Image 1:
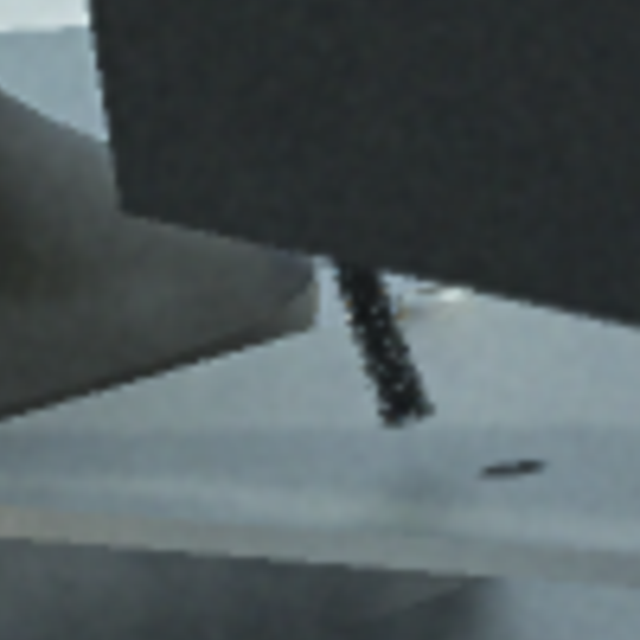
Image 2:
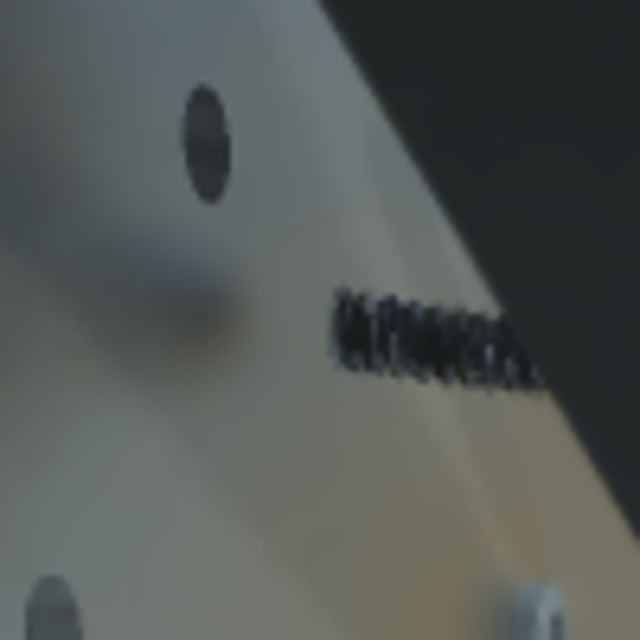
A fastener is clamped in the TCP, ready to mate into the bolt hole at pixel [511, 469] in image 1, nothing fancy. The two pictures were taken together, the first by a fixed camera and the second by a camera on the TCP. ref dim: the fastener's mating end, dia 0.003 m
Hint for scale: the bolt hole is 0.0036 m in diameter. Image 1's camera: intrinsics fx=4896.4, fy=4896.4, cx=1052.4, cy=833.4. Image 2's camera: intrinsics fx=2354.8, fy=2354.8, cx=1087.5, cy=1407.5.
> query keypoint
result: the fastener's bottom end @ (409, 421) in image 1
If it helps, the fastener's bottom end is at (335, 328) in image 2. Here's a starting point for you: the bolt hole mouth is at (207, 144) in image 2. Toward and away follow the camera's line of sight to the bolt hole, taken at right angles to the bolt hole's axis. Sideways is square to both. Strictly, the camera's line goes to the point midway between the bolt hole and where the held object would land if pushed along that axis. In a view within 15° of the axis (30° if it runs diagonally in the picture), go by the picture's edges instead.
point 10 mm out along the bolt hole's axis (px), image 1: (484, 278)
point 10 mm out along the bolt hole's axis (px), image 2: (500, 178)
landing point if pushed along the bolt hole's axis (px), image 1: (415, 460)
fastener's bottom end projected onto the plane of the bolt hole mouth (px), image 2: (279, 321)

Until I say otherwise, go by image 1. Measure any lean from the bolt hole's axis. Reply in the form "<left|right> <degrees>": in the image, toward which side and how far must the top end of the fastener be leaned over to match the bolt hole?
right 11

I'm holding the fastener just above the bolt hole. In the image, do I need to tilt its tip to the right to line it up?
No
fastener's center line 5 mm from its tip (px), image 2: (476, 350)
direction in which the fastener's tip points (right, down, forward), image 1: [0.31, 0.92, 0.24]

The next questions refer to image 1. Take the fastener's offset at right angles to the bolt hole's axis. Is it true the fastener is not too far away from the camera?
No
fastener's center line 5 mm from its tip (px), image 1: (377, 331)

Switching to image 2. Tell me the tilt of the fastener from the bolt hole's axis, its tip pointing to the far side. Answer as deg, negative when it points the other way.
-12

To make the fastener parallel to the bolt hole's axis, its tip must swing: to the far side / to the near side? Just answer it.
far side
